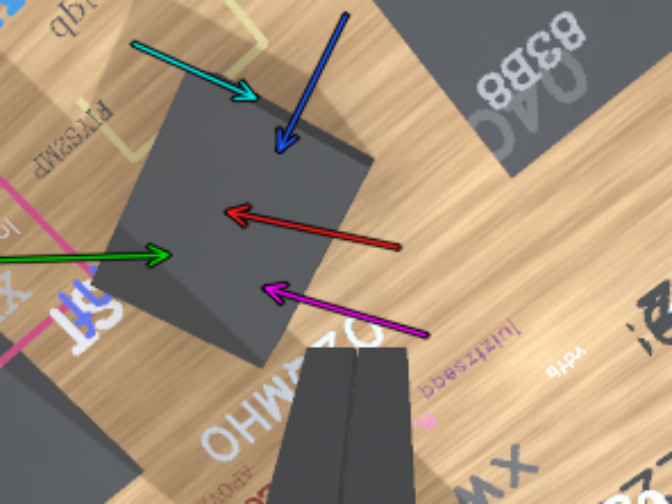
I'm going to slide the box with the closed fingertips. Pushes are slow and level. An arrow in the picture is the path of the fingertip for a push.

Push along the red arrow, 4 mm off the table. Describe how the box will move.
It slides along with almost no turn.
